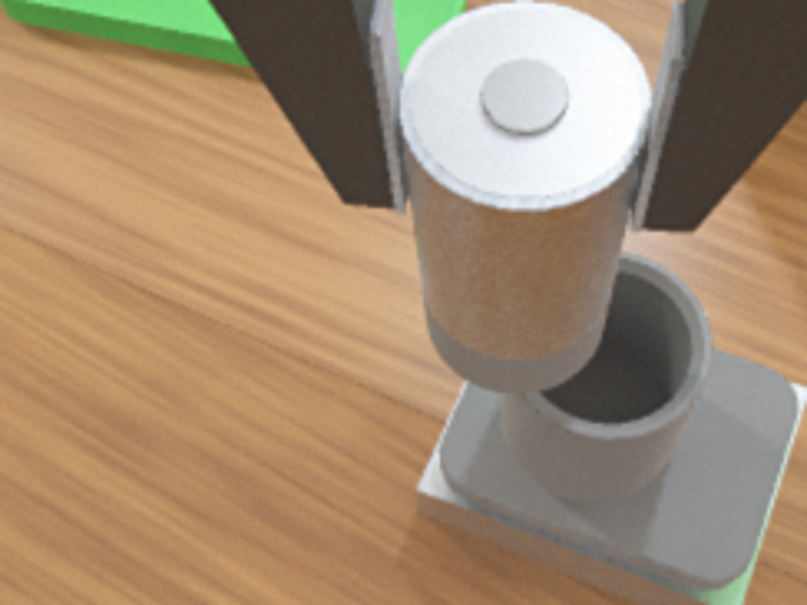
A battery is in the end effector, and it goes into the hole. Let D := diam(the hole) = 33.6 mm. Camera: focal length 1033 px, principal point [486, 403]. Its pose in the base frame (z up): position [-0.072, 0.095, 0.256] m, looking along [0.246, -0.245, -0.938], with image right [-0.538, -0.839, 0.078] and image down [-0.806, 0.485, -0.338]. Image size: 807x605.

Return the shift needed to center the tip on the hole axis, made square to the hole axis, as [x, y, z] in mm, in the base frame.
[-10.0, -15.3, 1.5]
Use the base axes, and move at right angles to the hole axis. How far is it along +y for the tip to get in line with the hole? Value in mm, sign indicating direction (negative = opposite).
-15.3
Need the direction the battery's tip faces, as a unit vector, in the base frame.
[-0.07, -0.05, -1.00]
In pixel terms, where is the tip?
[515, 312]
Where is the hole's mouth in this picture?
[607, 340]
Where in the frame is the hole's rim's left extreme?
[522, 328]
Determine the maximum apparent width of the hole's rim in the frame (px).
173 px
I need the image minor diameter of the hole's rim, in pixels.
154 px
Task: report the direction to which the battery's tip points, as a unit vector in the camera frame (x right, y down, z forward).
[0.00, 0.37, 0.93]
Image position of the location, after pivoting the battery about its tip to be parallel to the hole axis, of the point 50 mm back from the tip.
[522, 150]
